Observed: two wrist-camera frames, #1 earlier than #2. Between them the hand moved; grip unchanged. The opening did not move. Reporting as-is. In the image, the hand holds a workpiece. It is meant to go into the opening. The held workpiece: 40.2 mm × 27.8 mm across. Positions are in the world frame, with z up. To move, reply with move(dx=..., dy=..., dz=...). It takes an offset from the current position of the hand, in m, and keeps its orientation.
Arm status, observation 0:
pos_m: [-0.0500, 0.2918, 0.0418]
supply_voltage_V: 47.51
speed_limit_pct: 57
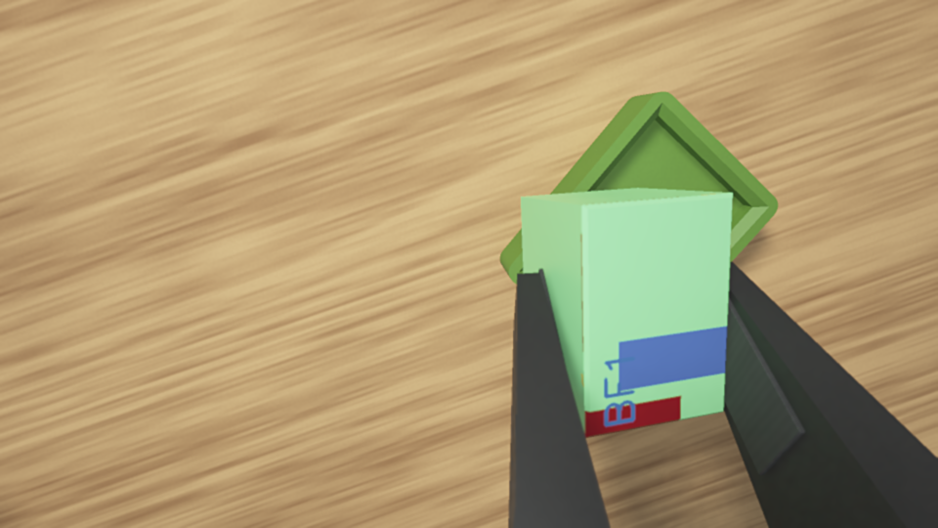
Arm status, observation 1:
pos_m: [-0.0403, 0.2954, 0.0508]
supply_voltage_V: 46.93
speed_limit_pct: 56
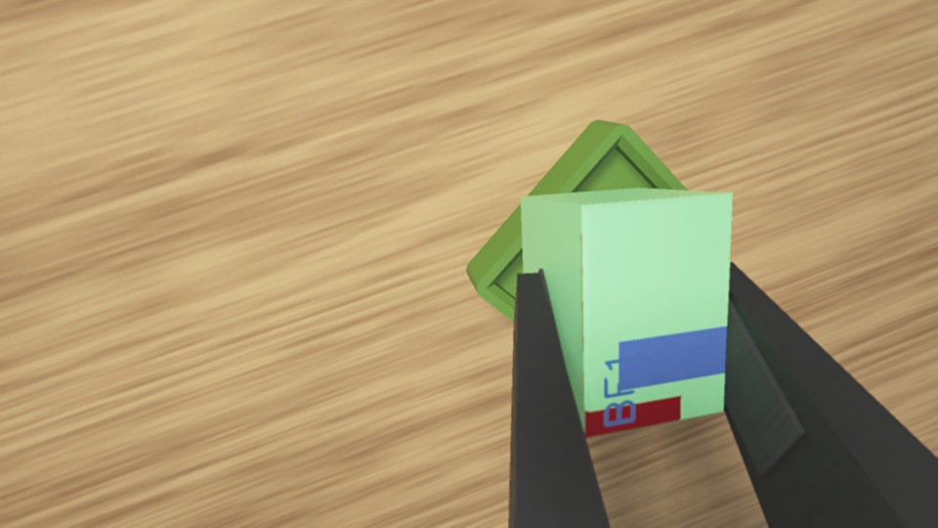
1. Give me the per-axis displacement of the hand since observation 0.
[0.0097, 0.0036, 0.0090]
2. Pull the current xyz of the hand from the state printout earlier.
[-0.0403, 0.2954, 0.0508]
